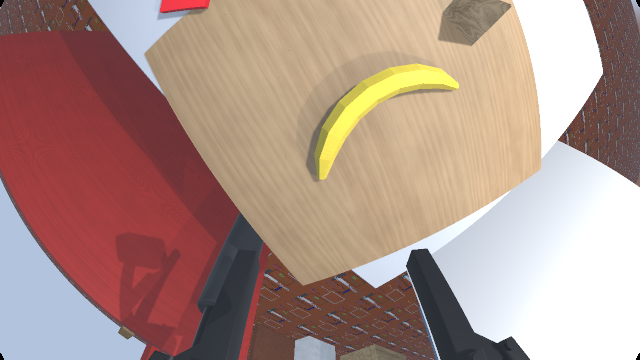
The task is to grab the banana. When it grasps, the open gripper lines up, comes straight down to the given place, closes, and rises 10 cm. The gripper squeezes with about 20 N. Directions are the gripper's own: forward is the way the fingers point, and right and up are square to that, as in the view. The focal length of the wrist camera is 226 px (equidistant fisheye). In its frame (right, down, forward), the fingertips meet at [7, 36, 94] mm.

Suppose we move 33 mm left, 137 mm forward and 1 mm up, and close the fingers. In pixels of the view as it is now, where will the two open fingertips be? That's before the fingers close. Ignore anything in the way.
[257, 154] and [326, 154]

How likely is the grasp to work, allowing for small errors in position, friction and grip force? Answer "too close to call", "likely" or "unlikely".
unlikely
